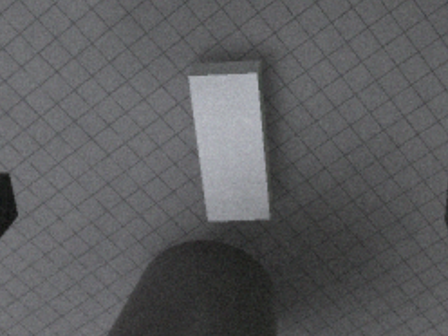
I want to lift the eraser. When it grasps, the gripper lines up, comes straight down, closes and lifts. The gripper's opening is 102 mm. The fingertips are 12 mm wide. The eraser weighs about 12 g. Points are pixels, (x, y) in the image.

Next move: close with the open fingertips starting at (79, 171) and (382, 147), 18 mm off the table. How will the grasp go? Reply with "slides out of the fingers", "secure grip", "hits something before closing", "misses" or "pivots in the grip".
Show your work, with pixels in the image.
Way in: clear.
Between the pads: nothing. They close 6 mm short of it.
Answer: misses
